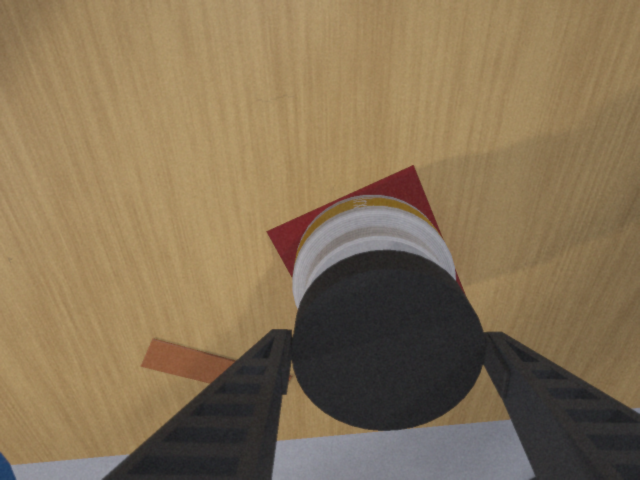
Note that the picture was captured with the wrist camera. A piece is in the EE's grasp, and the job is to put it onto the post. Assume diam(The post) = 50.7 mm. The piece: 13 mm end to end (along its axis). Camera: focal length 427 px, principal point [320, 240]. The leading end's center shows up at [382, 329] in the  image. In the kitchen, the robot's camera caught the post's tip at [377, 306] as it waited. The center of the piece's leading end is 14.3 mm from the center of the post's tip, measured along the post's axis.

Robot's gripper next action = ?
It's lined up and straight, so push it straight on.
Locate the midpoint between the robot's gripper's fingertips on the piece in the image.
[385, 342]
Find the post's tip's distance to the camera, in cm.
14.8 cm
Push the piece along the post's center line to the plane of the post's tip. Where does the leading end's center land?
[377, 306]
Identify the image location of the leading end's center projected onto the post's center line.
[382, 329]
